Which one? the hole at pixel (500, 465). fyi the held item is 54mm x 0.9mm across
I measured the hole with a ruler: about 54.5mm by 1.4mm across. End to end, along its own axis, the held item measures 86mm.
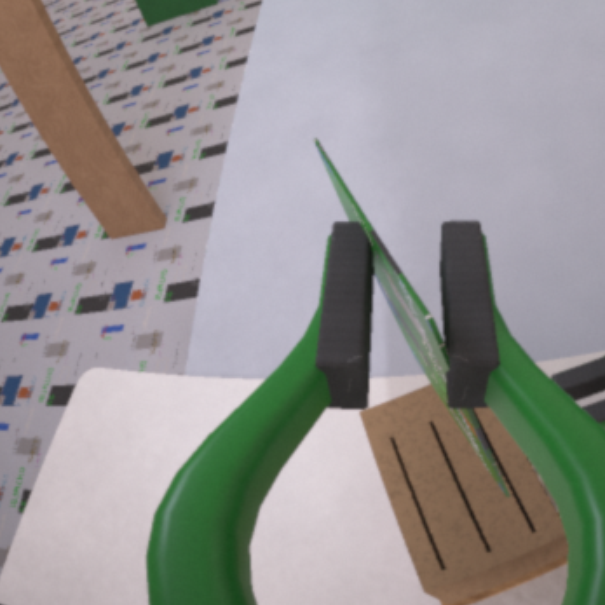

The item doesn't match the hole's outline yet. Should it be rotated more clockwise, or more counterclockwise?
It should be rotated more clockwise.
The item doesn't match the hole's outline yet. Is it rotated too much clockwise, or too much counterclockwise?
It's rotated too much counterclockwise.
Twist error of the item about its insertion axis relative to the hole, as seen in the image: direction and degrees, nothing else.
counterclockwise 7°
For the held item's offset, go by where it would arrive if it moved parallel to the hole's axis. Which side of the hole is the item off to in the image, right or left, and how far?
Left, 6 mm
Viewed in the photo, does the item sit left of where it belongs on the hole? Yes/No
Yes
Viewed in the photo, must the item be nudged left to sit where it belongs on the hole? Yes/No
No
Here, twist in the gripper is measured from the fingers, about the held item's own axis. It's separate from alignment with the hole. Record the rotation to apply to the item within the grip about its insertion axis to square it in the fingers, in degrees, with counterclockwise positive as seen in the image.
-25°
